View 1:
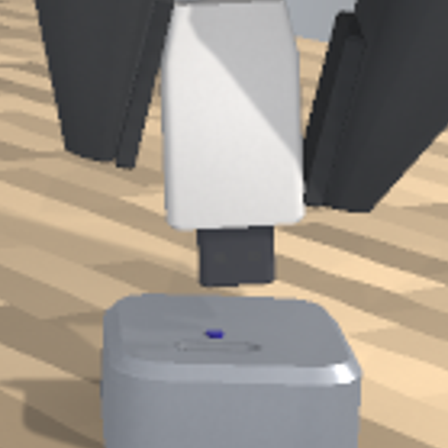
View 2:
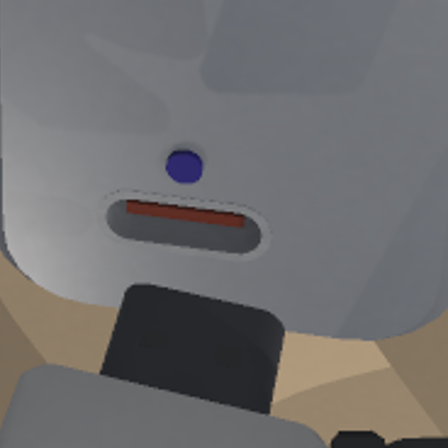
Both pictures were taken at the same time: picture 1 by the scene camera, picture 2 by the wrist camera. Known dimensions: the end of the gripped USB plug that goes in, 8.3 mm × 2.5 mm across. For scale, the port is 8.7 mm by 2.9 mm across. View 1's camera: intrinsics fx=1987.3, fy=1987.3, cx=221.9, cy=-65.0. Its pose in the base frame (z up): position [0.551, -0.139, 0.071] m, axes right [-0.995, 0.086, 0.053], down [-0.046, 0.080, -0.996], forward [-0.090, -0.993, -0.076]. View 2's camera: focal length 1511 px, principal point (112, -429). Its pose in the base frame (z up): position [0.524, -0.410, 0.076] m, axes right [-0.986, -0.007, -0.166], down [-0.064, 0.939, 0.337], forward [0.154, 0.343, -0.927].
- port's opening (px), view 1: (217, 346)
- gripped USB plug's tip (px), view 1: (237, 283)
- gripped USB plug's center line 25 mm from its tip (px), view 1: (228, 55)
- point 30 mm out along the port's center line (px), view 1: (232, 70)
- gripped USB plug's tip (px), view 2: (204, 310)
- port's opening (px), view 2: (183, 225)
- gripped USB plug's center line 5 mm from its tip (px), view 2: (183, 395)
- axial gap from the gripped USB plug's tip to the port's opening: 6.7 mm
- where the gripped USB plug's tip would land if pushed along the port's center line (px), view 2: (217, 213)
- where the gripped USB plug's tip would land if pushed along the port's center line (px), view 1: (234, 344)
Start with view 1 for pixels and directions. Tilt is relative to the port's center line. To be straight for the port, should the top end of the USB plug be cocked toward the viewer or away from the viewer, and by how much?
Away from the viewer, 4°
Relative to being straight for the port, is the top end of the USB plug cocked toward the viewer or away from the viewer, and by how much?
Toward the viewer, 4°
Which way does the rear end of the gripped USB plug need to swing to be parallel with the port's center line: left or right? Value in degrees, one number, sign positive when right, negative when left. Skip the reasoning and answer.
5
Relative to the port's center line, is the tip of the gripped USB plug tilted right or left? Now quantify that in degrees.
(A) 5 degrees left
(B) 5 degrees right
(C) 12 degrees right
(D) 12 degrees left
B
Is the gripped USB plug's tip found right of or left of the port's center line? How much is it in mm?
right, 1.8 mm
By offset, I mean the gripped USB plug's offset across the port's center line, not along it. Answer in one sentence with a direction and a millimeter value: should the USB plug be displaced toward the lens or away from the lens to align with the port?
It should be displaced 1.3 mm toward the lens.
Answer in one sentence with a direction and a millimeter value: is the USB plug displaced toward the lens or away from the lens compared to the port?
It is displaced 1.3 mm away from the lens.
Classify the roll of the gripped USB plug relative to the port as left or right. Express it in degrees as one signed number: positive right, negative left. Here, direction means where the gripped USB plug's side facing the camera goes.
-1
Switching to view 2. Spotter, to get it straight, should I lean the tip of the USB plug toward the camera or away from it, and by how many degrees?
Away from the camera, 3°
